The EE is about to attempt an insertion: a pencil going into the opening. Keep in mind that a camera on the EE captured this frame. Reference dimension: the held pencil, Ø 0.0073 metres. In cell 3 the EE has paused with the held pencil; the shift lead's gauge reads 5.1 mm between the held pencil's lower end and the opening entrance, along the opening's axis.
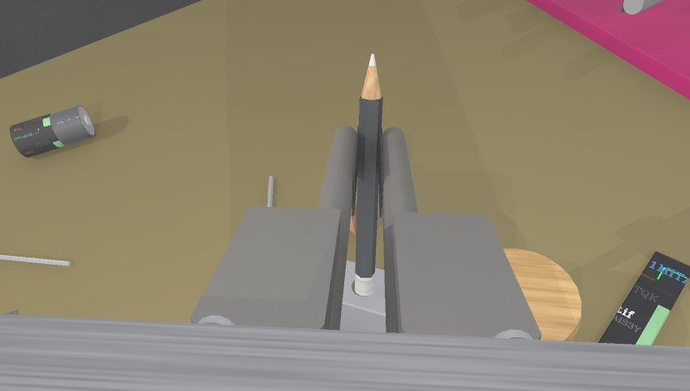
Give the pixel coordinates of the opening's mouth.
(362, 285)

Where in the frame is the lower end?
(364, 291)

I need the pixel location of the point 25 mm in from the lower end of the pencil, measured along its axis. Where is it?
(366, 234)

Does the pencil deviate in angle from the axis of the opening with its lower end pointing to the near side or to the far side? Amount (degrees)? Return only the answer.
18° to the near side

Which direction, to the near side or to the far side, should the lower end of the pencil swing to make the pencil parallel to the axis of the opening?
far side

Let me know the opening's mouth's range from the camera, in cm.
19.0 cm

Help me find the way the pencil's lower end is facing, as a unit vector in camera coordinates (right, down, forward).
[-0.01, 0.90, 0.43]

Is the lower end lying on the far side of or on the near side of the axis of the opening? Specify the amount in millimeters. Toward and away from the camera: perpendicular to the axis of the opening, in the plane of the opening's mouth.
6.4 mm to the near side

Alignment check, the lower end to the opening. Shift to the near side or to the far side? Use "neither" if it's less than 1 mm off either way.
far side

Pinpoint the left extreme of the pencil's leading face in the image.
(357, 292)

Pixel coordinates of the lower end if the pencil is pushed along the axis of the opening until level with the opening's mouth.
(366, 299)

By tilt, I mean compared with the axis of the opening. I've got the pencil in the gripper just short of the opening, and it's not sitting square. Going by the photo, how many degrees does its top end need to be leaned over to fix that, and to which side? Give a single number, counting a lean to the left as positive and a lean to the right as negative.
12°

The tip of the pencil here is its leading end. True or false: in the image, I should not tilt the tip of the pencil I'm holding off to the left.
True
